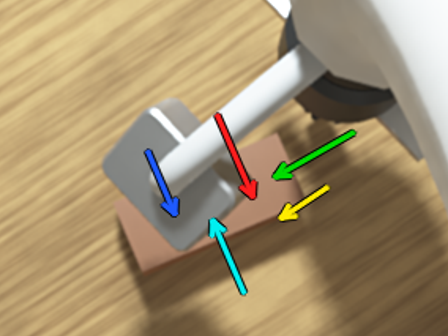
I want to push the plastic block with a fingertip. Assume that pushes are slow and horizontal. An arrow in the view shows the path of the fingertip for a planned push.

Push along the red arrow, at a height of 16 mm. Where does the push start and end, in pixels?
From (217, 115) to (252, 196)

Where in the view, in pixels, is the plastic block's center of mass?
(208, 206)

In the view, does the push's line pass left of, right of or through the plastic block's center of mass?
Right of it

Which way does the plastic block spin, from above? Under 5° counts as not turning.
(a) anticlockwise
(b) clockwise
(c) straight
b
